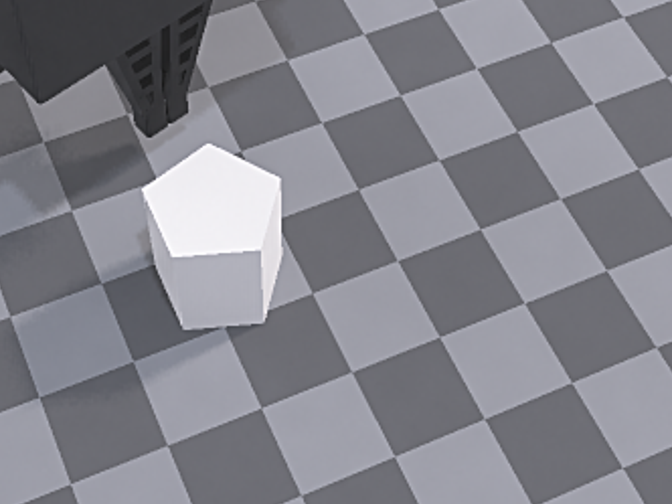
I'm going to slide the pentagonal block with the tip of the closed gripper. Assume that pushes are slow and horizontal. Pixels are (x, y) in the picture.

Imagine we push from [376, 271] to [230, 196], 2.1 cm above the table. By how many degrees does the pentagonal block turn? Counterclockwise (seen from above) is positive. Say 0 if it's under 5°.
50
